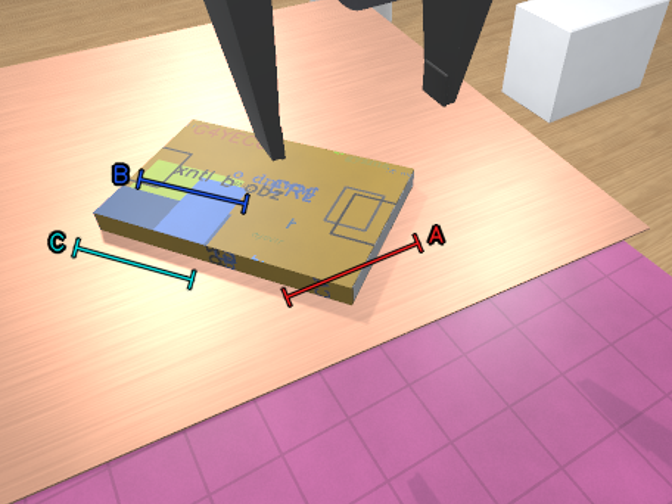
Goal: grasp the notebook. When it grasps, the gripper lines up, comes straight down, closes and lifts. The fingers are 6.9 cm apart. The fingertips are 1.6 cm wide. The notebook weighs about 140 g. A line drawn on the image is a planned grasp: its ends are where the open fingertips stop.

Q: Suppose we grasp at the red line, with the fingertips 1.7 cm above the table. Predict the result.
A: The fingers miss it, and close on air.
